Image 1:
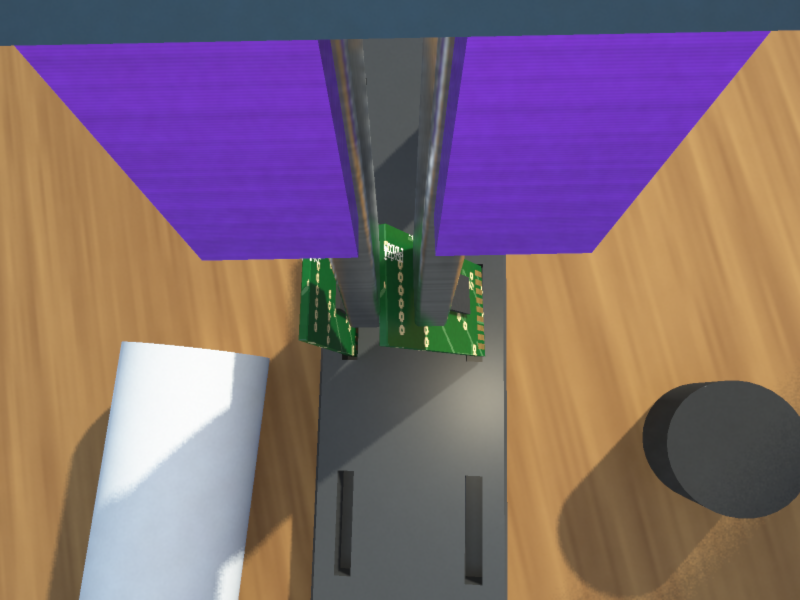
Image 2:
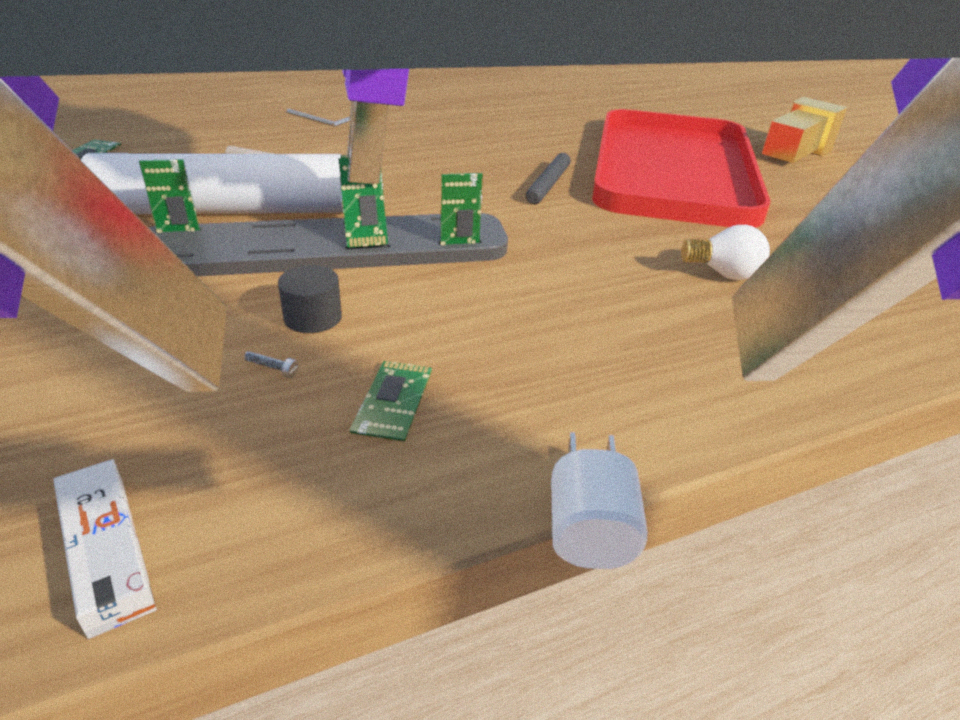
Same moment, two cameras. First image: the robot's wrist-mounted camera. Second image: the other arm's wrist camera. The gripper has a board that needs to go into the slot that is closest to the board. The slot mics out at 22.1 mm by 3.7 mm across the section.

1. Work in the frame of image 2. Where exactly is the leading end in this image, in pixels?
(367, 245)
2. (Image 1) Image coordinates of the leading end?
(480, 311)
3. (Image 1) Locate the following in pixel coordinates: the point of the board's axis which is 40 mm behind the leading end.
(388, 285)
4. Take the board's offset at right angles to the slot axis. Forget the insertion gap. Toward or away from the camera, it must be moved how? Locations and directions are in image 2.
Away from the camera
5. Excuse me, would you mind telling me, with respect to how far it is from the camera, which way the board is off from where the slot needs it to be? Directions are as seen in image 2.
Too near the camera
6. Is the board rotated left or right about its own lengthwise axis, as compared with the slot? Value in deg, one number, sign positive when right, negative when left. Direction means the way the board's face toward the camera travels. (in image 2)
3
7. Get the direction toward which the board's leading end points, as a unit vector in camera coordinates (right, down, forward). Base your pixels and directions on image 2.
[0.05, 0.96, 0.28]
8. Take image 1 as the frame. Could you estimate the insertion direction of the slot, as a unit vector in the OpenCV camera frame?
[0.14, 0.15, 0.98]
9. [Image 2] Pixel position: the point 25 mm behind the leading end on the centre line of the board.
(362, 193)
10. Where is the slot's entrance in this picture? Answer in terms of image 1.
(474, 312)
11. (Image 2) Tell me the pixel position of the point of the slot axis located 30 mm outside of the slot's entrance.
(364, 189)
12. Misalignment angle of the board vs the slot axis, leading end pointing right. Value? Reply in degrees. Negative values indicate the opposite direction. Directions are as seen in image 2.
2
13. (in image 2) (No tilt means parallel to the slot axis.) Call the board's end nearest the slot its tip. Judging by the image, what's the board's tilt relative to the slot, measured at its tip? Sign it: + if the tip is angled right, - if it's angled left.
2°
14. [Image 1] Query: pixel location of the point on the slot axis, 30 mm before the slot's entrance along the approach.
(470, 288)
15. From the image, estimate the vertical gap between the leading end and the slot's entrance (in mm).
1.3 mm
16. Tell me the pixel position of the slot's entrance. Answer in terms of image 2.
(367, 246)
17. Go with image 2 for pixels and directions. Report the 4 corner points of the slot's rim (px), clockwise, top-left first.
(345, 246), (389, 243), (390, 247), (345, 249)
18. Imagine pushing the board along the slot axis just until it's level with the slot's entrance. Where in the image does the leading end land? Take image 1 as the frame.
(480, 312)
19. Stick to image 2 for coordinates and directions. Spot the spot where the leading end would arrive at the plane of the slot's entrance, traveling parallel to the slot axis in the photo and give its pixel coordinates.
(368, 247)
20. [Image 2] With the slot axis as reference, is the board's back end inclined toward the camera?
no
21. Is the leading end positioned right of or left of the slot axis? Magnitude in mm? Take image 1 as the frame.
right, 1.3 mm
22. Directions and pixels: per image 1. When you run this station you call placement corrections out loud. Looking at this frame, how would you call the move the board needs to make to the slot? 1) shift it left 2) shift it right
1
